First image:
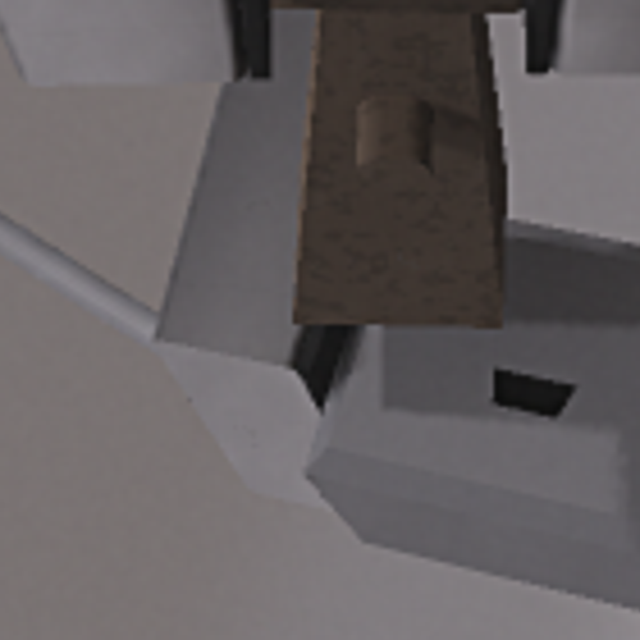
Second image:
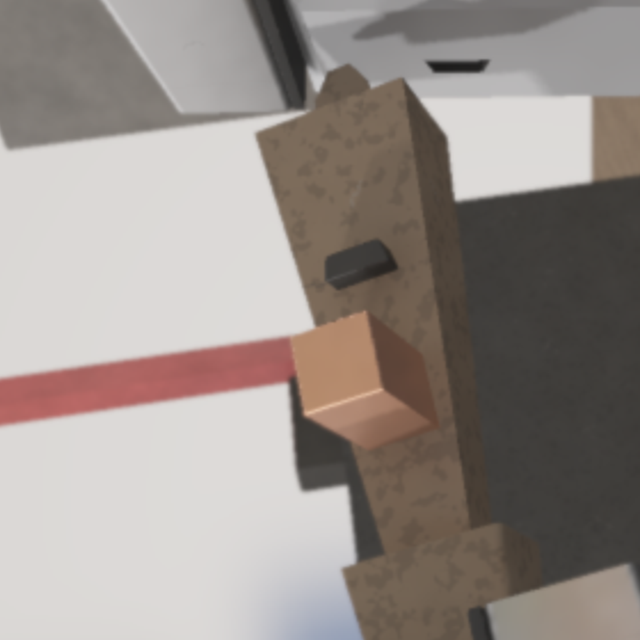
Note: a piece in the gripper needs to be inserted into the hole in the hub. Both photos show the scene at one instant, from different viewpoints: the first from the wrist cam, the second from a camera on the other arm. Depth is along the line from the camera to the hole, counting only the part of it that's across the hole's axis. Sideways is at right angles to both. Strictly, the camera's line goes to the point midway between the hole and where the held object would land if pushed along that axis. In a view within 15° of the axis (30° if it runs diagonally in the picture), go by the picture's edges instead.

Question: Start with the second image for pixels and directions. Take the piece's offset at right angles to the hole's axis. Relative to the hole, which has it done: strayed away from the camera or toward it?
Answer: toward

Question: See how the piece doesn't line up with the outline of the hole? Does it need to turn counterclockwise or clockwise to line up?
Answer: clockwise

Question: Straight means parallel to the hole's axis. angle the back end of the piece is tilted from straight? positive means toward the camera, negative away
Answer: +8°

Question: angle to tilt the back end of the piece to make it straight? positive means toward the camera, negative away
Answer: -8°

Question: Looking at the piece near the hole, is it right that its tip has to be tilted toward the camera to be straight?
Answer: Yes

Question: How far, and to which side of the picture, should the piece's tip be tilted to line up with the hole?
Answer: 11° to the right

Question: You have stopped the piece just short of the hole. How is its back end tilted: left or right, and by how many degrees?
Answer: Right, 11°

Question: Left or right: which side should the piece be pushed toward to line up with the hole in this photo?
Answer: right

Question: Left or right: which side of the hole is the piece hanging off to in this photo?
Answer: left

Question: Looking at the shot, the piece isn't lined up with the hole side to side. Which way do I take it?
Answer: Right
